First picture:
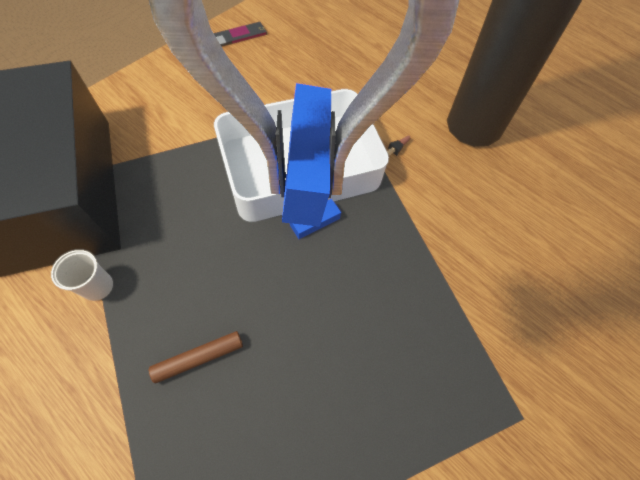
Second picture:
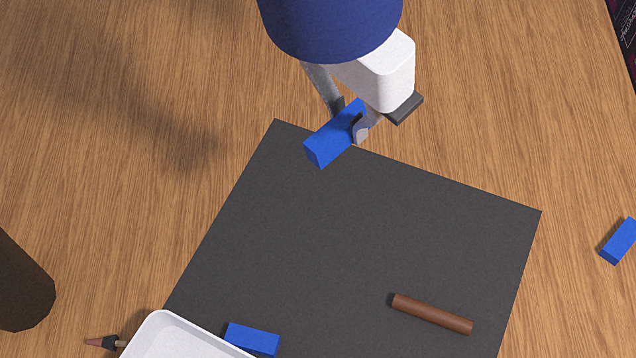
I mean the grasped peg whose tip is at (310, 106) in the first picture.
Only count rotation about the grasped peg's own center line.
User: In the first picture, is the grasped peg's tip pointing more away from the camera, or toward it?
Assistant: Away
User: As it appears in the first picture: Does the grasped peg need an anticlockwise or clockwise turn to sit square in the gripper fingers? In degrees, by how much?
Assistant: 7.8° anticlockwise
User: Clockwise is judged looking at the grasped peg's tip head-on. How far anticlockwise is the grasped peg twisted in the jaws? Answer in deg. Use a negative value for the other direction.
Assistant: 7.8
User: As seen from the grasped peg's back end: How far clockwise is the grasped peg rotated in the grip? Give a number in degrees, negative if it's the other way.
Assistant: 7.8
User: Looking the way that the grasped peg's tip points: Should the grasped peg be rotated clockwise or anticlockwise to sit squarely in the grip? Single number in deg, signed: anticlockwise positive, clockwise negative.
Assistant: 7.8
